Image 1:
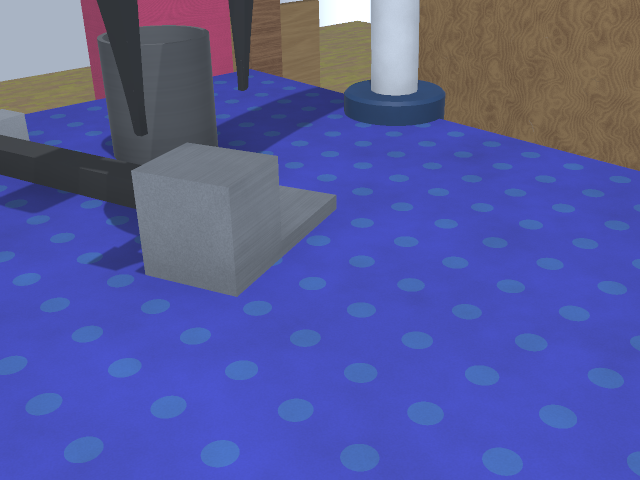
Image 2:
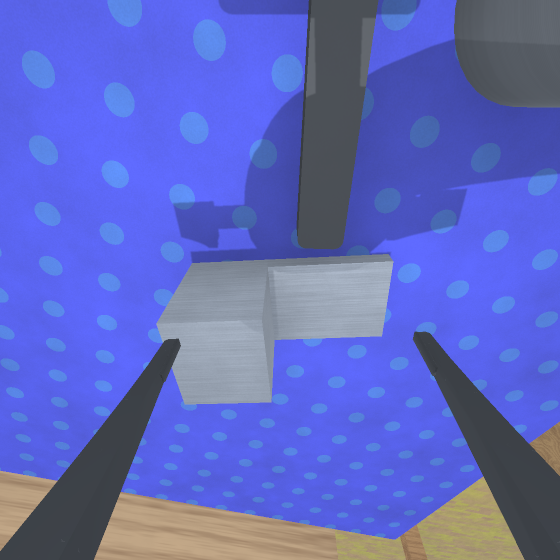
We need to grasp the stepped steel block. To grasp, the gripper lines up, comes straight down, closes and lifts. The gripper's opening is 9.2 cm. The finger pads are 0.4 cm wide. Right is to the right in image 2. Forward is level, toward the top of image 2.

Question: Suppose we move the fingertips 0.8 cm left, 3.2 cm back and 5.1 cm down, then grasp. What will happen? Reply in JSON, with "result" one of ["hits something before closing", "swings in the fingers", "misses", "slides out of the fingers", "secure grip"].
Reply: {"result": "hits something before closing"}
